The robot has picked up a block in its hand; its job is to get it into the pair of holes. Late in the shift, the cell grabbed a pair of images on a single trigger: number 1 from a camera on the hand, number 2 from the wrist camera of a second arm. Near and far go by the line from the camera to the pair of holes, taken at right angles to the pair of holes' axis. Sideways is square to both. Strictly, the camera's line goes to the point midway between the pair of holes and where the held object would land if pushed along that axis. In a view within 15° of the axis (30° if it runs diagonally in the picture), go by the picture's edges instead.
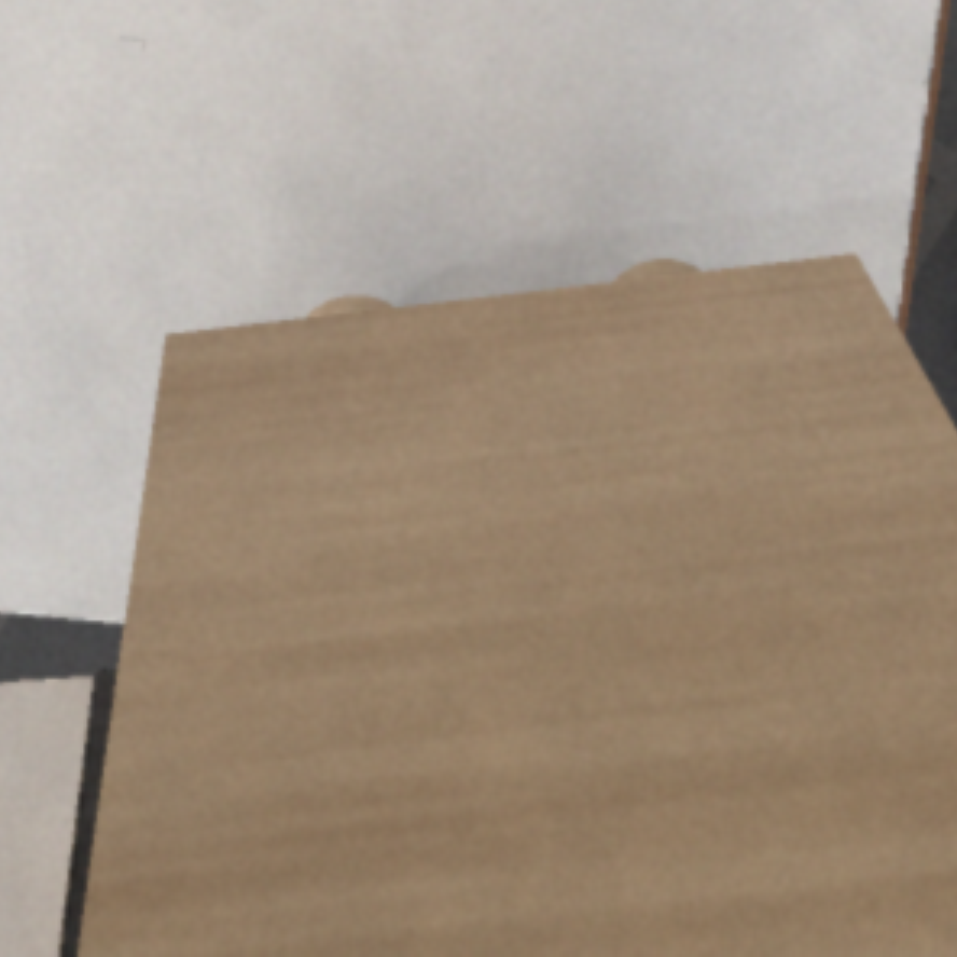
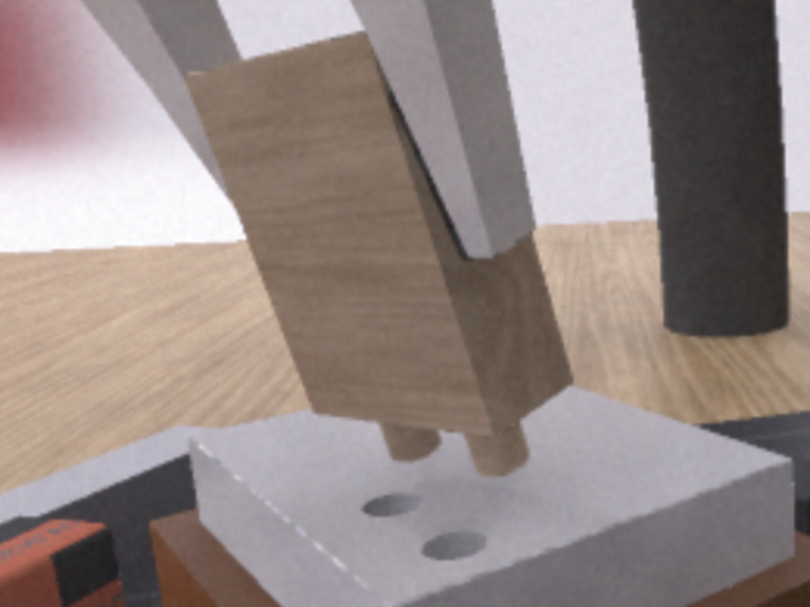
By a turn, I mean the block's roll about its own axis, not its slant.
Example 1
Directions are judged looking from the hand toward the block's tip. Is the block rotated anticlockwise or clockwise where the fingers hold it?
Anticlockwise
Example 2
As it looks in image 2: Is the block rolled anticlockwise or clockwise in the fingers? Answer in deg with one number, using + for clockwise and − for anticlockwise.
-3.4
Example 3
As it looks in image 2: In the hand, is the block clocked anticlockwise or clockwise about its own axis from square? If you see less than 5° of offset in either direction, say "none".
none
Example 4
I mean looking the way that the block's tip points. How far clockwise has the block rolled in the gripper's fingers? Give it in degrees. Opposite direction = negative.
-3.4
